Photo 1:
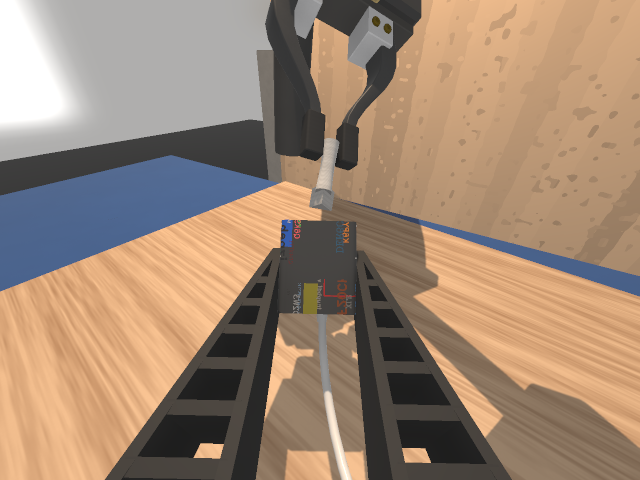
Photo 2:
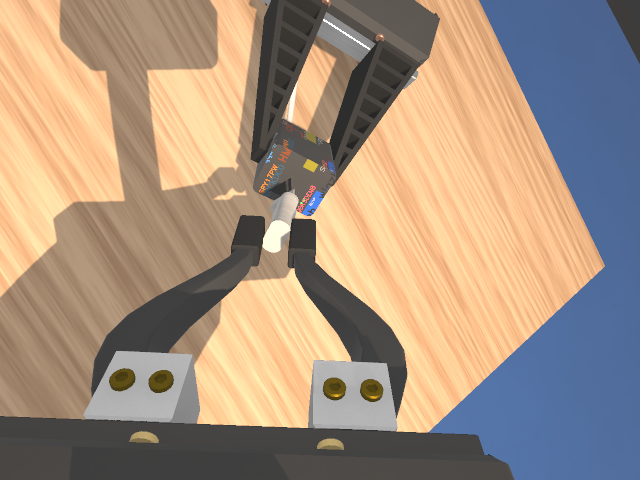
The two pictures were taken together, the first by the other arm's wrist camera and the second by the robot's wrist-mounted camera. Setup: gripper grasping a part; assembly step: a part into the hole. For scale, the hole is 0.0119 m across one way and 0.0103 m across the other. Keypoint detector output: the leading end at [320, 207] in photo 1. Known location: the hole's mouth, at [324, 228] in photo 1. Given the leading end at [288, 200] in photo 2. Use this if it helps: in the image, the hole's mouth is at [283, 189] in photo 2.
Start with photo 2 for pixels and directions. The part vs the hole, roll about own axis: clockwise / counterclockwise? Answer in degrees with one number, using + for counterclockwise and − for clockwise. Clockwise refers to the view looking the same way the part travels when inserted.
3

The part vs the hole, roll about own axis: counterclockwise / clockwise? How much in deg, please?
counterclockwise, 3°

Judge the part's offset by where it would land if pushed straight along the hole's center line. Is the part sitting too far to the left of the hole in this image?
No

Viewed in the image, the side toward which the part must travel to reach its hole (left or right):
Left

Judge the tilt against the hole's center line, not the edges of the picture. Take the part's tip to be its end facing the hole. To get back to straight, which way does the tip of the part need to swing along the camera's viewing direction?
Toward the camera

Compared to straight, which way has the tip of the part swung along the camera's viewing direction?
Away from the camera

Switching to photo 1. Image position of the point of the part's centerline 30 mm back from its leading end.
[330, 150]

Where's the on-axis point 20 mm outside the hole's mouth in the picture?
[324, 188]

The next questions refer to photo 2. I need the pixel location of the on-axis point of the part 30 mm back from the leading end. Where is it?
[276, 233]

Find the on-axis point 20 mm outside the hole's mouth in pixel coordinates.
[282, 211]

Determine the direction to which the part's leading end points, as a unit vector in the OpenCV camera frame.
[0.08, -0.50, 0.86]

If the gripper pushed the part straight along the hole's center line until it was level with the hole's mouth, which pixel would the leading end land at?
[288, 189]

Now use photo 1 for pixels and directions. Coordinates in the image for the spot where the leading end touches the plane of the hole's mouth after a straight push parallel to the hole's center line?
[320, 228]
